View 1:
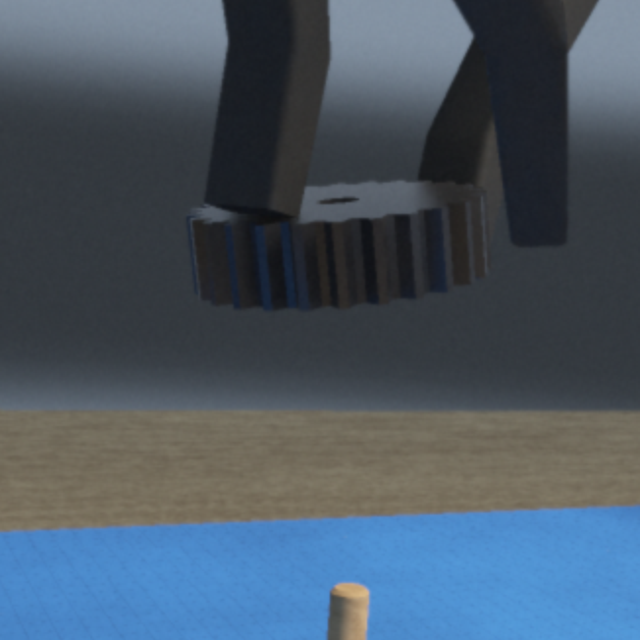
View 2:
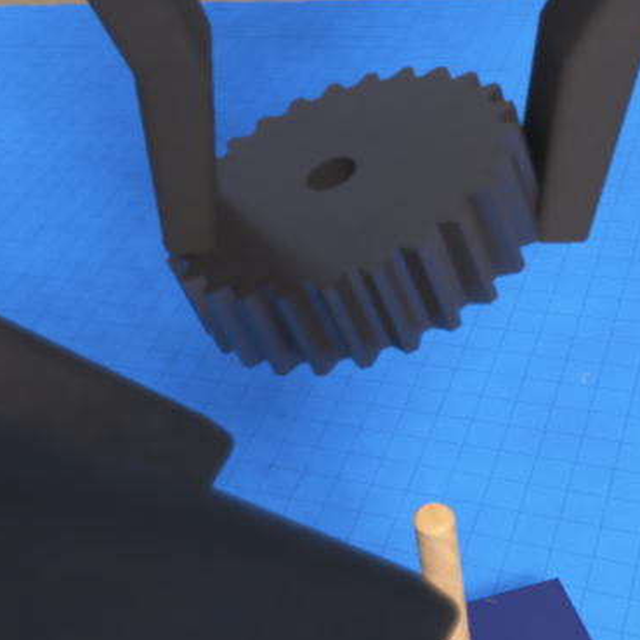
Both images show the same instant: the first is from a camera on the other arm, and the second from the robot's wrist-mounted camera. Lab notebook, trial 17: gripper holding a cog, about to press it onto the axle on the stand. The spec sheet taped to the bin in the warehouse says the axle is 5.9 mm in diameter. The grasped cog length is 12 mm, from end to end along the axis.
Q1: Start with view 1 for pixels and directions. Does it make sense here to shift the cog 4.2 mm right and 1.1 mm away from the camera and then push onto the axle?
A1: Not yet. Swing the cog's top 9° right and 9° away from the camera, pivoting on its lower end. Then make that move, and push it straight on.
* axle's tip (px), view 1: (350, 587)
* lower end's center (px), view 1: (344, 277)
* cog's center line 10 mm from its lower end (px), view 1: (338, 211)
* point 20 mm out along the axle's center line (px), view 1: (359, 456)
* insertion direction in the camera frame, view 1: [-0.08, 1.00, 0.05]
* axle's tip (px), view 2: (433, 515)
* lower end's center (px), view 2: (364, 248)
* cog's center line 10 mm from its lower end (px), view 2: (335, 184)
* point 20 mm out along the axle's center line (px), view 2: (419, 415)
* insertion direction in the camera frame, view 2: [0.22, 0.78, 0.59]
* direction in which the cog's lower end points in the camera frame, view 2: [0.42, 0.73, 0.53]
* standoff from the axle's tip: 46.8 mm
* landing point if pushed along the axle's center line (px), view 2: (405, 506)
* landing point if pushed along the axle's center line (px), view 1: (321, 588)
